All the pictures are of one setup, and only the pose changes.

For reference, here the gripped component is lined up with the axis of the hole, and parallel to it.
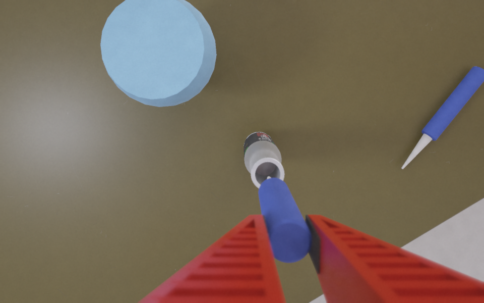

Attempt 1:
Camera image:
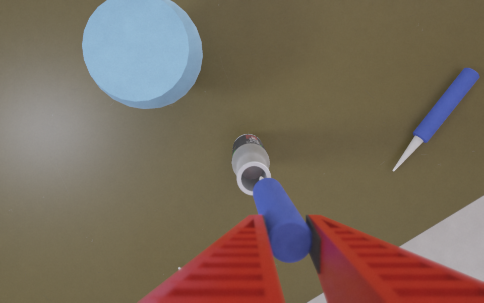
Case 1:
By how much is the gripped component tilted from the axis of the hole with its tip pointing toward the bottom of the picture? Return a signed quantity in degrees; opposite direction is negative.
0
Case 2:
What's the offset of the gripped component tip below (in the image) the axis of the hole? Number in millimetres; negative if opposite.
-1
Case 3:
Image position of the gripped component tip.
(261, 177)
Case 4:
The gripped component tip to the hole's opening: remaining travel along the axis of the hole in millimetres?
Unclear from nearly end-on: roughly 0 to 11 mm. A look from the side would settle it.

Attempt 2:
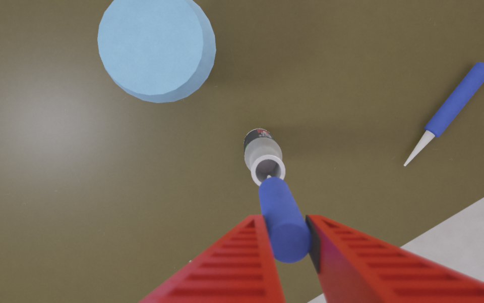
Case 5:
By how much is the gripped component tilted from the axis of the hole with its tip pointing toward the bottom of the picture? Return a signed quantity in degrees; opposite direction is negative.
0
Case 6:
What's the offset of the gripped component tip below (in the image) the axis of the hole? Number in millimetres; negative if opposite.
2
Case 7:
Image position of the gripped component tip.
(268, 176)
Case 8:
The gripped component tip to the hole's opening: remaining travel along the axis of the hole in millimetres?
Unclear from nearly end-on: roughly 0 to 13 mm. A look from the side would settle it.

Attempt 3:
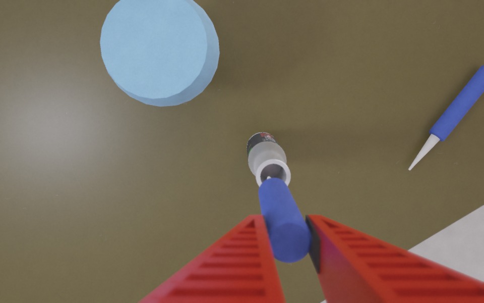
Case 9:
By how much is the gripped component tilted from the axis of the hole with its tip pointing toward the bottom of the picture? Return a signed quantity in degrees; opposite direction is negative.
0
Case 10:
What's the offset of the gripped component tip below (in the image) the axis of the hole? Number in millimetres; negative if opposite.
0
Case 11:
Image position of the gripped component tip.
(268, 177)
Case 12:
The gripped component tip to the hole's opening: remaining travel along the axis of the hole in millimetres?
Unclear from nearly end-on: roughly 0 to 9 mm. A look from the side would settle it.

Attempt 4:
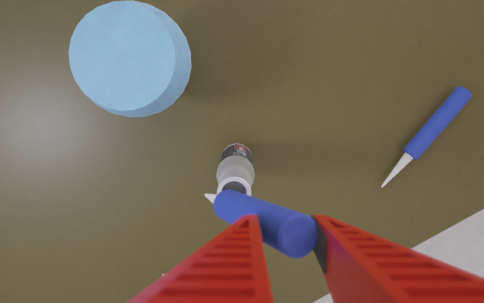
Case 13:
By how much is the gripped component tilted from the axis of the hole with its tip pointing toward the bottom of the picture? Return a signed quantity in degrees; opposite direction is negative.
5
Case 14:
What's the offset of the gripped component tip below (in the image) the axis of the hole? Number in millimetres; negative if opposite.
-1
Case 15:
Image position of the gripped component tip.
(205, 194)
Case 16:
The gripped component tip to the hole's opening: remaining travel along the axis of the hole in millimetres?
Unclear from nearly end-on: roughly 0 to 15 mm. A look from the side would settle it.

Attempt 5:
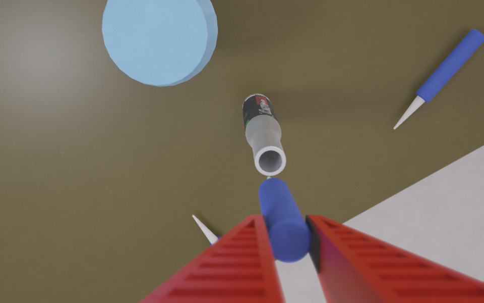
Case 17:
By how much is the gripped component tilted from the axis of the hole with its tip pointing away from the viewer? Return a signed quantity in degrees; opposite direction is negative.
12
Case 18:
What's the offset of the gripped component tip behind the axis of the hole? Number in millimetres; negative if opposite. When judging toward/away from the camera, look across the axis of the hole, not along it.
-2
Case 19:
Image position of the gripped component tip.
(268, 177)
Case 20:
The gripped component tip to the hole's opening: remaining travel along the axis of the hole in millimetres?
29 mm
